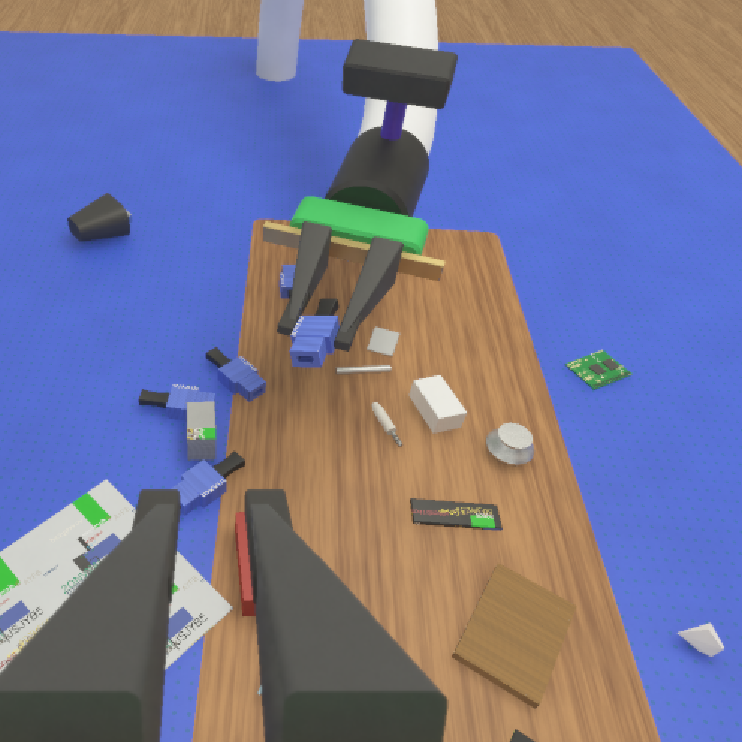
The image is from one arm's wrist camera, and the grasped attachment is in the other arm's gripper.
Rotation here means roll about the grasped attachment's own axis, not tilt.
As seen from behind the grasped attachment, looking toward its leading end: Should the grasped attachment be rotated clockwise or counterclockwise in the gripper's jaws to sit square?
counterclockwise
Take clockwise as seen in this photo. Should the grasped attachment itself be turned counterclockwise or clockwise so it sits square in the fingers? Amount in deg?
clockwise, 16.3°
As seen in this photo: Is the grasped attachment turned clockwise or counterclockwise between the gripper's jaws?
counterclockwise
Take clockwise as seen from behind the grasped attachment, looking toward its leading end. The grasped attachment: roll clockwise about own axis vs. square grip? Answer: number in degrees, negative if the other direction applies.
16.3
